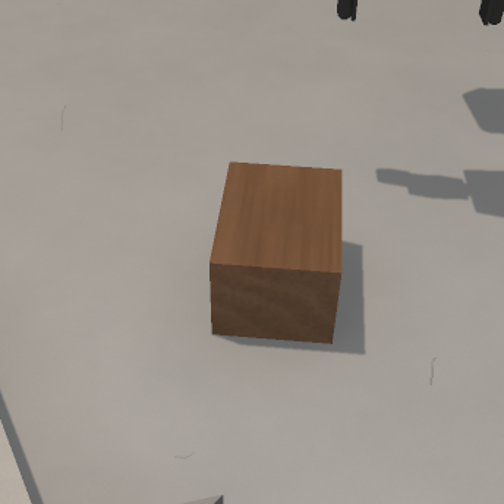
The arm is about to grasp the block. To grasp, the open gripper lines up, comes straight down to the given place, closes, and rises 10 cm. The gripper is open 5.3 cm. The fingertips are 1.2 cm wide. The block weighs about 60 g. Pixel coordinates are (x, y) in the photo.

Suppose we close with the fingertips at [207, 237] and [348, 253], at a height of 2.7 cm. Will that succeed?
Yes.
